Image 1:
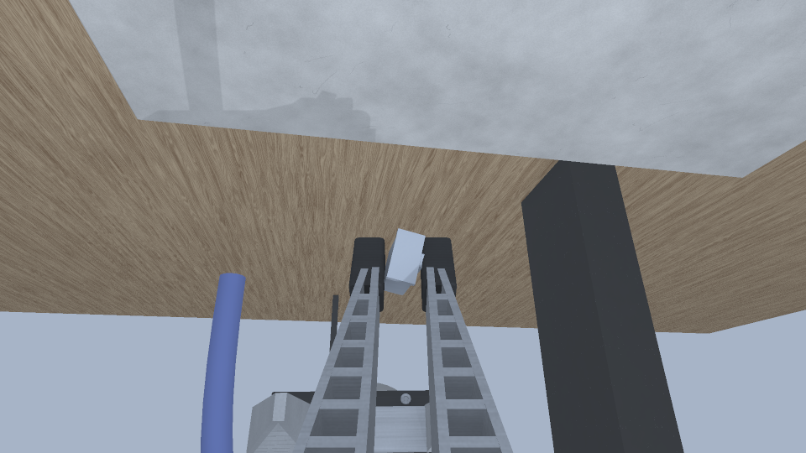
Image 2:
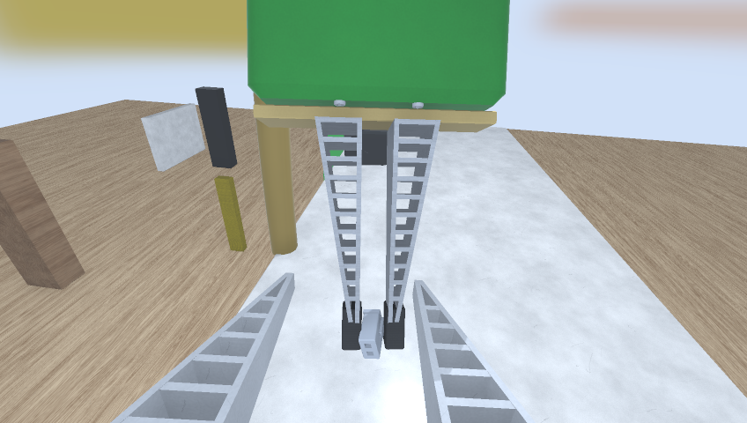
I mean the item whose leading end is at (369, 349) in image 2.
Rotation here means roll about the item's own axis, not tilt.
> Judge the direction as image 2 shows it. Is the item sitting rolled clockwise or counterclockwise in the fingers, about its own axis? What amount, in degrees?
counterclockwise, 12°
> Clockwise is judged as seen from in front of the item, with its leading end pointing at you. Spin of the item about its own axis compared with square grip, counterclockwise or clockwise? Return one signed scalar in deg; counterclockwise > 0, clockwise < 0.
12
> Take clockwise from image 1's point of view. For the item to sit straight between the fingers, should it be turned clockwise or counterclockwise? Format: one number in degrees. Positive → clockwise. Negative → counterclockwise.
-12
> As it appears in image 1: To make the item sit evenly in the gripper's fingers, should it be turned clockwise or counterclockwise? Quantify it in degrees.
counterclockwise, 12°
